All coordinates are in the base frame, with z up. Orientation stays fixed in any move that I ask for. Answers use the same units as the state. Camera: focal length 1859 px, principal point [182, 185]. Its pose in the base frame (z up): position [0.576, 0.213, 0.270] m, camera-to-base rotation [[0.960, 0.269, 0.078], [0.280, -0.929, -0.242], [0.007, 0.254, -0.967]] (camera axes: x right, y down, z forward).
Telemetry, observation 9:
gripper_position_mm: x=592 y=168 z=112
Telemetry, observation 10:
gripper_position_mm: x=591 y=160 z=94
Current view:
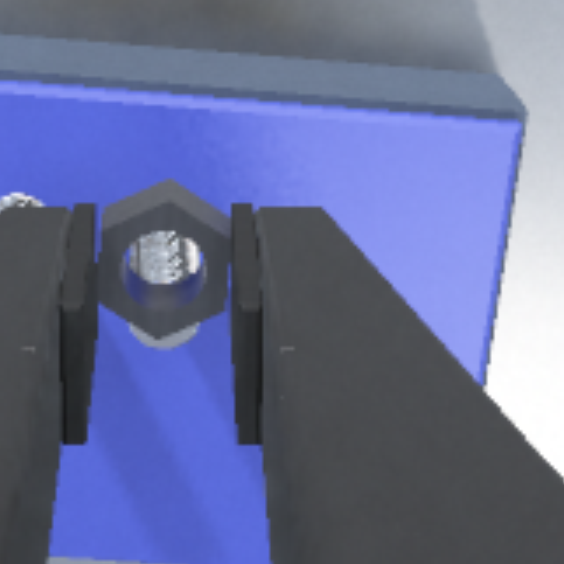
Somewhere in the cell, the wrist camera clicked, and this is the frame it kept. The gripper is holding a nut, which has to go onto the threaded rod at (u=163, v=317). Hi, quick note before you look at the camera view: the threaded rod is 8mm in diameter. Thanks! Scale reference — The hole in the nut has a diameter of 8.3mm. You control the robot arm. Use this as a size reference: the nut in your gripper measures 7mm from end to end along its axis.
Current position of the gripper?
x=591 y=160 z=94
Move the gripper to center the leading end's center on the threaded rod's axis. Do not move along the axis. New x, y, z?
x=594 y=150 z=93
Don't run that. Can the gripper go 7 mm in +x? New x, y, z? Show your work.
Now at x=591 y=160 z=94
Move by x=7 y=0 z=0
x: 591 + 7 = 598
y: 160 + 0 = 160
z: 94 + 0 = 94
So: x=598 y=160 z=94
